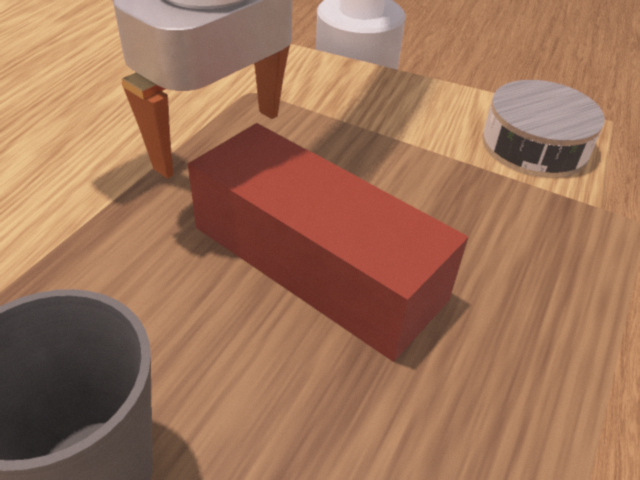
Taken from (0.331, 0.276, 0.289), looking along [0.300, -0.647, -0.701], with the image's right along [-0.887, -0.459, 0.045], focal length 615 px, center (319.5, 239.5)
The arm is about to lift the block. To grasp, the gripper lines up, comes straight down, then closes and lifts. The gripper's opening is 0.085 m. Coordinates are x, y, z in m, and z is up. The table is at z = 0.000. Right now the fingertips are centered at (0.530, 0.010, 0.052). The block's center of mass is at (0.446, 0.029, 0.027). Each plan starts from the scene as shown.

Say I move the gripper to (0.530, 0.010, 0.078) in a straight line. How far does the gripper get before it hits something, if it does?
All the way

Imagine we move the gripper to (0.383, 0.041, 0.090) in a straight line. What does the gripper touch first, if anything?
Nothing

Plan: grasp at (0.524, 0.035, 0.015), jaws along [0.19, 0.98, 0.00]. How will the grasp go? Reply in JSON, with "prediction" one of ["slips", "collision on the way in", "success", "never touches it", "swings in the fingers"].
{"prediction": "collision on the way in"}

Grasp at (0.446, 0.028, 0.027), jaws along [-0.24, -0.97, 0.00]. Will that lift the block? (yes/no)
yes

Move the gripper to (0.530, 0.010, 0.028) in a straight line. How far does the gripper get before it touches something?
All the way

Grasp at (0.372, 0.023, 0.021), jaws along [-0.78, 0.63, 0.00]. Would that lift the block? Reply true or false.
false

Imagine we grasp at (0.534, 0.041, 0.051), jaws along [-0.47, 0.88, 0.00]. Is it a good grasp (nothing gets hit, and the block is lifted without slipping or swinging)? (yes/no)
no

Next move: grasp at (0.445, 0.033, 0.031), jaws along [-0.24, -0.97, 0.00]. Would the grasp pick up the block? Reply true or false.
true

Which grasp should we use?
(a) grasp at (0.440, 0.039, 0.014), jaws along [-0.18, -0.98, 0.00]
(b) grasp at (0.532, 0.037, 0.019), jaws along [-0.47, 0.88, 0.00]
(a)

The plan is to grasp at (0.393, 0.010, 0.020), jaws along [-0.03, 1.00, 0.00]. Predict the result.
A finger hits the block on the way in.

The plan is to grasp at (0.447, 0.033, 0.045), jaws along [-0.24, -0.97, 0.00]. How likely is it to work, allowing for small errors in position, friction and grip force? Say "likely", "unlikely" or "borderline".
likely
